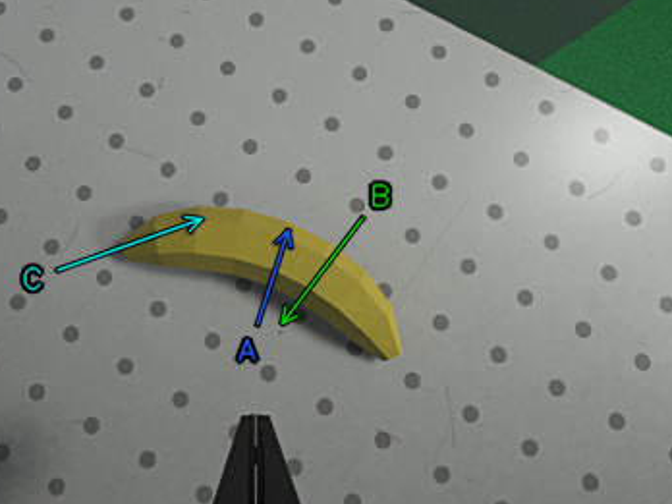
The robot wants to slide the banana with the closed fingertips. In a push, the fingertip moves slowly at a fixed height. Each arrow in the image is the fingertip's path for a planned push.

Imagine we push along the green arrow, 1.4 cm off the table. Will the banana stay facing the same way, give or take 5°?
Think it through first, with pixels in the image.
The push goes from (362, 217) to (282, 323).
In the image, it goes mostly down.
The center of mass is at (271, 263).
The push's line passes right of the center of mass.
Pushing down, right of the center of mass, turns it clockwise.
Answer: No
